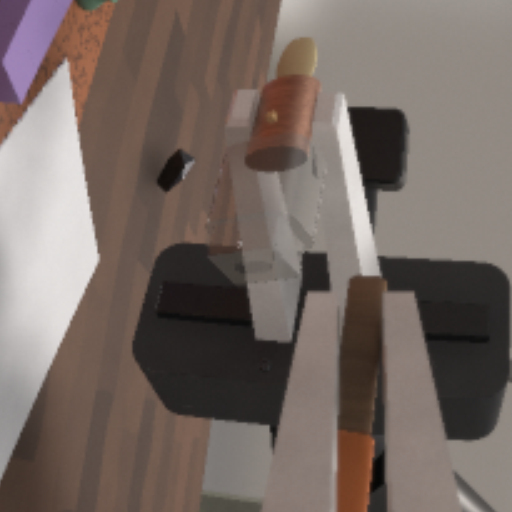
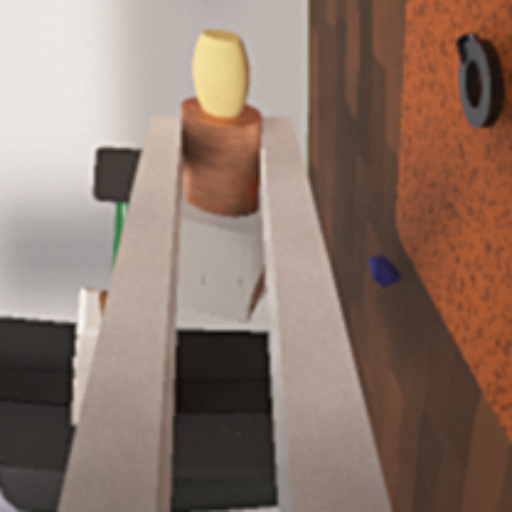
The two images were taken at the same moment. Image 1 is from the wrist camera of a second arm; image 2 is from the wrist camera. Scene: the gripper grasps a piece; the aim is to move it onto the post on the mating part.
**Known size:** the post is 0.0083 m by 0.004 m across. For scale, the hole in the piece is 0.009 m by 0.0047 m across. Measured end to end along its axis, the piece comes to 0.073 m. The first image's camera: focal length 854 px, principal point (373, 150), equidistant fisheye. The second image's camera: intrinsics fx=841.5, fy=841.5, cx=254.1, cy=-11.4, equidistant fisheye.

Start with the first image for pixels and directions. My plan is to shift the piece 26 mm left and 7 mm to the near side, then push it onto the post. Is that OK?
No. That move goes the wrong way. Turn the piece 20 degrees counterclockwise, as seen from its tail end. Shift the piece 26 mm right and 7 mm to the near side. Then slide it straight on.
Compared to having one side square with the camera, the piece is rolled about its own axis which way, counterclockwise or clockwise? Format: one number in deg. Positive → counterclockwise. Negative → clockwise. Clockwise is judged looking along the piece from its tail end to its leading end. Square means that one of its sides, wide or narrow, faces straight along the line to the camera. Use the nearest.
-35
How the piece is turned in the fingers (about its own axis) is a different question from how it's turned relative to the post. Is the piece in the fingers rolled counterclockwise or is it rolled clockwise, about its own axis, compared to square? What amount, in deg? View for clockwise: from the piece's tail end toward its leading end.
20 degrees clockwise
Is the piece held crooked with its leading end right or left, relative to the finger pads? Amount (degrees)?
0 degrees
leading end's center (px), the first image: (252, 267)
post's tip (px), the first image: (368, 278)
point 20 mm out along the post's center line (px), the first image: (377, 205)
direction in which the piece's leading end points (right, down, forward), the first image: [-0.10, 0.77, -0.63]
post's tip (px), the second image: (114, 294)
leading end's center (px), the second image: (222, 296)
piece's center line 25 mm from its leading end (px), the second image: (221, 221)
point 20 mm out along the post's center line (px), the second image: (107, 237)
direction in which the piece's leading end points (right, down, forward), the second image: [-0.02, 0.89, 0.46]
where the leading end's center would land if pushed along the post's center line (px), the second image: (222, 301)
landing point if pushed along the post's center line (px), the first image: (251, 274)
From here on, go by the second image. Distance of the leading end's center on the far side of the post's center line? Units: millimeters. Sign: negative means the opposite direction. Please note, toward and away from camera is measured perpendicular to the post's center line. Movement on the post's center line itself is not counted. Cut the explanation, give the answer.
-4
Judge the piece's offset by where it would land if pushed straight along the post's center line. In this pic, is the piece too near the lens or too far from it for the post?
Too near
